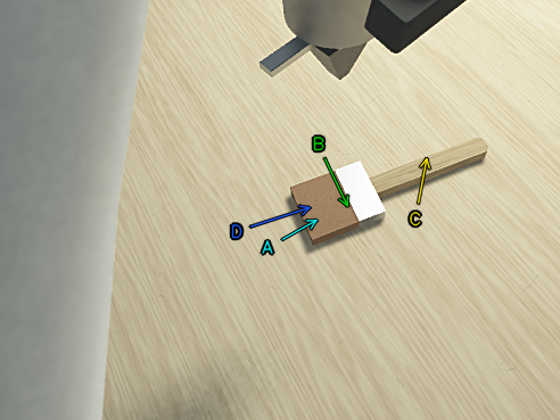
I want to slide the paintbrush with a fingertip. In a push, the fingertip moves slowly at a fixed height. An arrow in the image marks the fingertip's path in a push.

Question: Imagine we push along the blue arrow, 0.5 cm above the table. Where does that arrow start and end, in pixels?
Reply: From [250, 226] to [309, 207]

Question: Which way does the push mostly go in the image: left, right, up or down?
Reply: right

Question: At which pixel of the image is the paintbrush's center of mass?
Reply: [373, 188]

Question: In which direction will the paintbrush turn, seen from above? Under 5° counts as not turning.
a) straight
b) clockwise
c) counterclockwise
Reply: a
